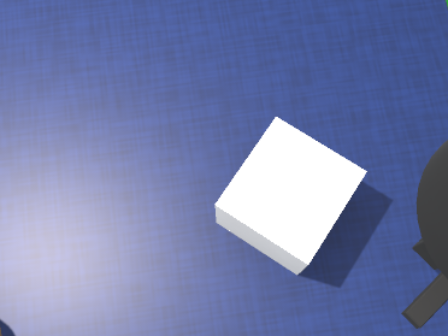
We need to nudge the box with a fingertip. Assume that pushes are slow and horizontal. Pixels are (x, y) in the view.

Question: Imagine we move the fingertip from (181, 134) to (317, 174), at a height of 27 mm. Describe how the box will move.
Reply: It slides, and turns clockwise by about 45° (seen from above).
